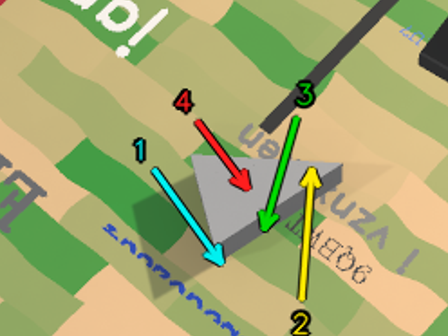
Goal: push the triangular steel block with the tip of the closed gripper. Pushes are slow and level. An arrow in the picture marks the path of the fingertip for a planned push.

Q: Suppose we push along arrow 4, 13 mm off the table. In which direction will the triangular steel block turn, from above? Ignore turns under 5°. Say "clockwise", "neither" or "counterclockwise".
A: counterclockwise
